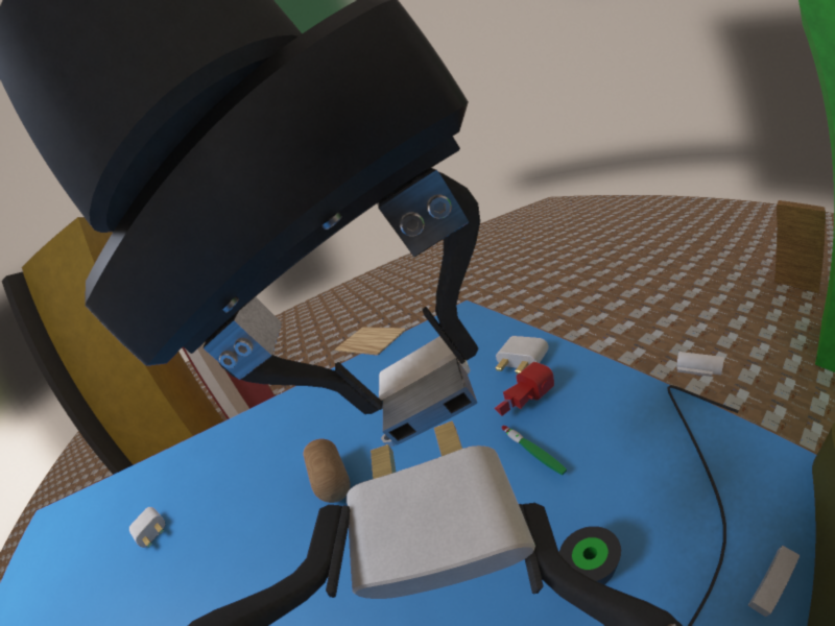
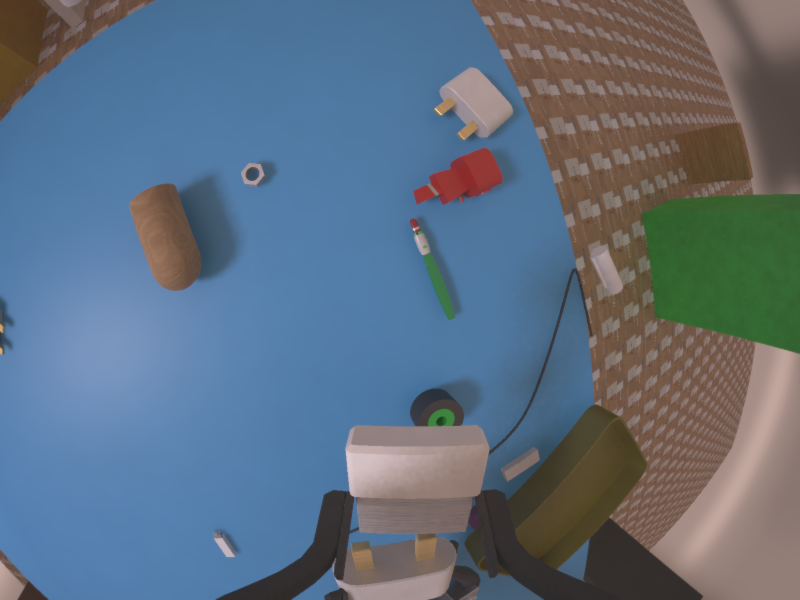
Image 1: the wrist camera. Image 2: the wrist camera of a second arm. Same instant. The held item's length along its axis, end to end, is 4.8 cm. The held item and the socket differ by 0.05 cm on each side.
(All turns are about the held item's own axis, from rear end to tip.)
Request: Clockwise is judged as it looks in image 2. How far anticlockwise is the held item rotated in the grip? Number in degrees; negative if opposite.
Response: -21
